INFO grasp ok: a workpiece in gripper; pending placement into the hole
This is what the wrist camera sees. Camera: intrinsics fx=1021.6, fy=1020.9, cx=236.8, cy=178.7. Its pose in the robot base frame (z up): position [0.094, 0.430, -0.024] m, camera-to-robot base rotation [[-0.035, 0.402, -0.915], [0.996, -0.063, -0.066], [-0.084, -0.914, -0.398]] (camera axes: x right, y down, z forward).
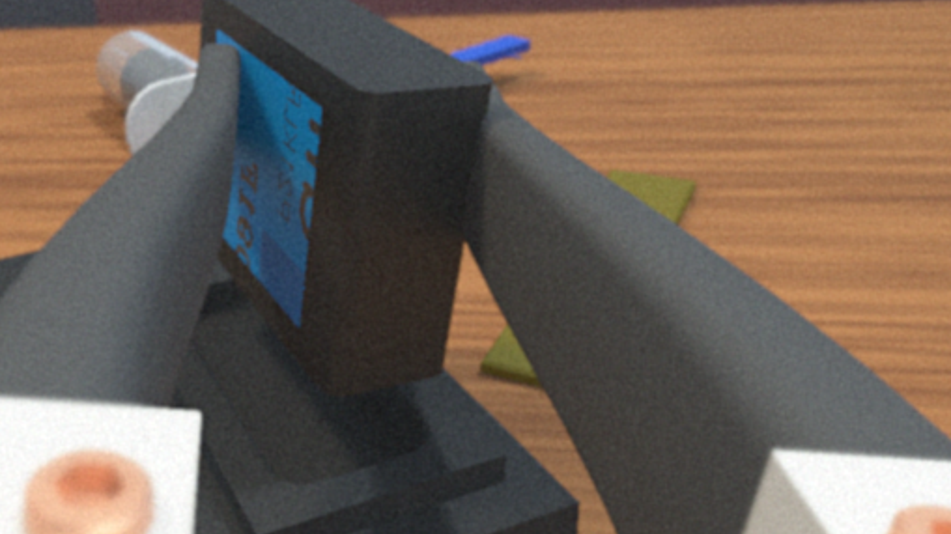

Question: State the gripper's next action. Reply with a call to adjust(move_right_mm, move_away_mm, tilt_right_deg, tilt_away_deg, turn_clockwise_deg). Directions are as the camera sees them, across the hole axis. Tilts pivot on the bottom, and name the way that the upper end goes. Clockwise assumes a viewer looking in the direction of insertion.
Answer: adjust(-3.7, -1.0, -8, 0, 3)
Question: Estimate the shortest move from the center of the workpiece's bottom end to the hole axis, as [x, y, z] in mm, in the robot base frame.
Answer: [1.1, -3.7, 0.0]
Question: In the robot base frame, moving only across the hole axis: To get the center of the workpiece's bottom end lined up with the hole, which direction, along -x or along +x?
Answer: +x
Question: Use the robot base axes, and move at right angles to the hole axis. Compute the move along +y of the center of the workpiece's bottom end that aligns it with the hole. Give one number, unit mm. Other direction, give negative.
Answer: -3.7
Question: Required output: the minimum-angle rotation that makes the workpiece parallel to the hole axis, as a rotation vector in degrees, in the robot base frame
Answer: [8, 0, 0]
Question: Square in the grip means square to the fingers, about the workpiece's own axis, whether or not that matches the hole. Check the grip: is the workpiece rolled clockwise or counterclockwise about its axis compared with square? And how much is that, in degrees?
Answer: counterclockwise, 23.9°
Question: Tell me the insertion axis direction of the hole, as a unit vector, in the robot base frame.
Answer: [0.00, 0.00, -1.00]
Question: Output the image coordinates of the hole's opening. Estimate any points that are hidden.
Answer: (282, 356)
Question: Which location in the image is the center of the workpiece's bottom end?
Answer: (302, 287)
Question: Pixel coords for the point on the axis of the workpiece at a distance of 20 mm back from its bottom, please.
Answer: (315, 166)
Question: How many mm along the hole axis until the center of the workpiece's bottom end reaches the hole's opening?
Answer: 11.4 mm
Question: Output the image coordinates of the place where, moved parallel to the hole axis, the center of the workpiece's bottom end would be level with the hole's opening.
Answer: (306, 351)
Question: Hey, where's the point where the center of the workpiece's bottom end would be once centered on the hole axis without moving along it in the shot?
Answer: (277, 292)
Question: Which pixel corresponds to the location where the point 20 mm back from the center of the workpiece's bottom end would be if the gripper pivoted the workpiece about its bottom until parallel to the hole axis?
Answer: (294, 166)
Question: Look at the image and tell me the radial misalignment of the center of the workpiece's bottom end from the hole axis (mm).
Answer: 3.9 mm
